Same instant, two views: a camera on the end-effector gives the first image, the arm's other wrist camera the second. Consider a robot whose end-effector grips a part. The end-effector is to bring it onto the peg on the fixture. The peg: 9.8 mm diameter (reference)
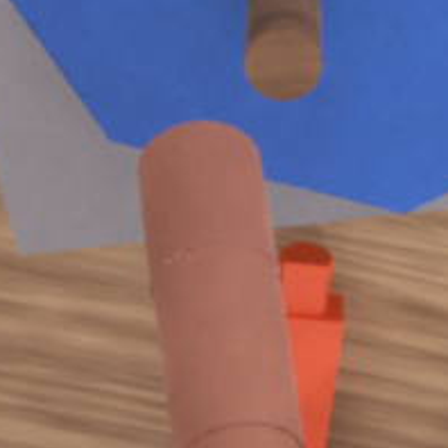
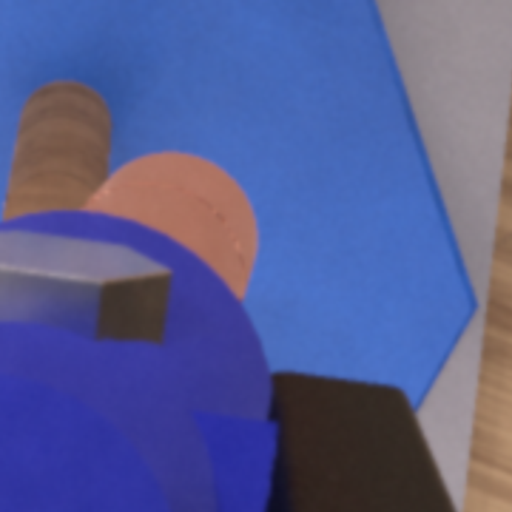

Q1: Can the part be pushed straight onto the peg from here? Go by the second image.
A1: Not yet. Tilt the part's rear end 6.5° right and 14.5° to the far side, pivoting on its leading end. Shift the part 10.7 mm left and 5.3 mm to the far side. Then slide it straight on.
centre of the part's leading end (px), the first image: (198, 167)
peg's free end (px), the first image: (283, 65)
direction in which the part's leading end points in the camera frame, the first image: [-0.14, -0.83, 0.55]
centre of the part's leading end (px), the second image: (171, 237)
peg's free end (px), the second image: (54, 222)
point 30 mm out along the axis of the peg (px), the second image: (36, 370)
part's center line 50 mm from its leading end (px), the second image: (98, 364)
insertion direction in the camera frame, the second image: [-0.03, -0.43, 0.90]
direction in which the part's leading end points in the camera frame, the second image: [0.06, -0.18, 0.98]
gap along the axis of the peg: 13.9 mm
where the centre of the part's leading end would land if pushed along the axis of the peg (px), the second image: (170, 177)
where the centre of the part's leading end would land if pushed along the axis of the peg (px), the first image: (204, 111)
